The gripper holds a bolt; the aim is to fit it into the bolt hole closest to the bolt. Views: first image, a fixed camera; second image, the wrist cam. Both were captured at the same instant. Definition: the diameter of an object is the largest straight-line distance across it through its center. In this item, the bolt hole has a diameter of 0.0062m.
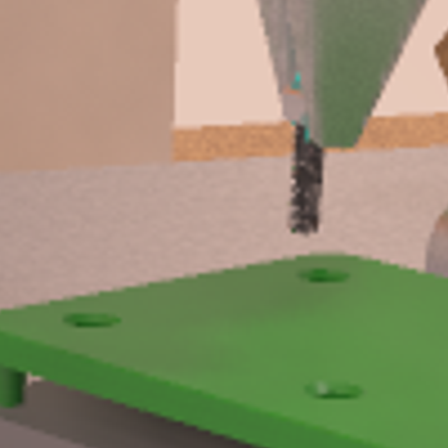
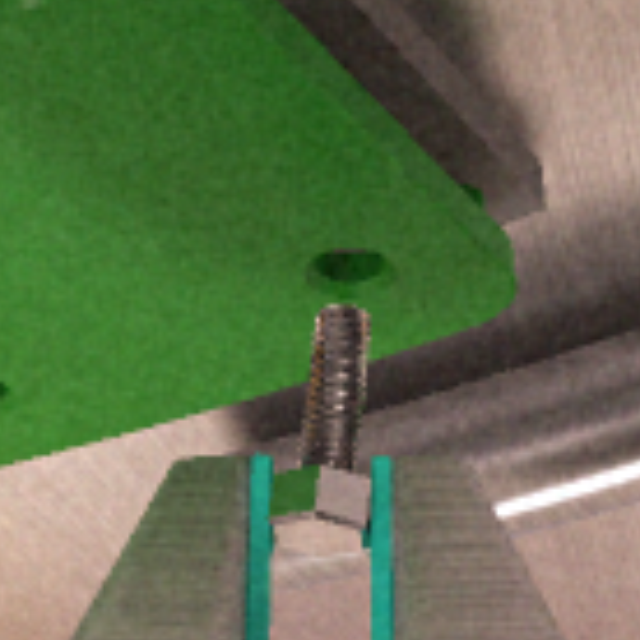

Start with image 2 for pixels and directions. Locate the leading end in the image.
(344, 317)

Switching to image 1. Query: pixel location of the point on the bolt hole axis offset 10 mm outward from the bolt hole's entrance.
(326, 210)

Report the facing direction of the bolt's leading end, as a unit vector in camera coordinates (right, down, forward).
[-0.02, 0.92, 0.39]

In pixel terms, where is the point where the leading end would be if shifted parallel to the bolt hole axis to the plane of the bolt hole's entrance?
(300, 277)

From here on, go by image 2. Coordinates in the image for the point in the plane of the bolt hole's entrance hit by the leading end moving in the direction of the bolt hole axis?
(344, 252)

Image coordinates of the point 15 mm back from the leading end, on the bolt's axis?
(326, 465)

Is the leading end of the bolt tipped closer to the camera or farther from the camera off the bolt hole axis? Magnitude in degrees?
0°

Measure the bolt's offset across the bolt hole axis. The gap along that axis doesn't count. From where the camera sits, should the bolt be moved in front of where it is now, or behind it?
behind

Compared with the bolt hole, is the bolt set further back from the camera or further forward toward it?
Further forward

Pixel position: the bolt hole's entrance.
(350, 274)

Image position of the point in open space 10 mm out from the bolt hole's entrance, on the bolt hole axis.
(350, 364)

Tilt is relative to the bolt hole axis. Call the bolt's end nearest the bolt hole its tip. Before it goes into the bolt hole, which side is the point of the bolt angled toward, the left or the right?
It's angled toward the right.

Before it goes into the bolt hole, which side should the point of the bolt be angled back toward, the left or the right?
It should be angled back toward the left.

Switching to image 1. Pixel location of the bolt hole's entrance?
(323, 276)

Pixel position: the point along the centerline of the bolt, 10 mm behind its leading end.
(307, 164)

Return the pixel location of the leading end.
(303, 229)
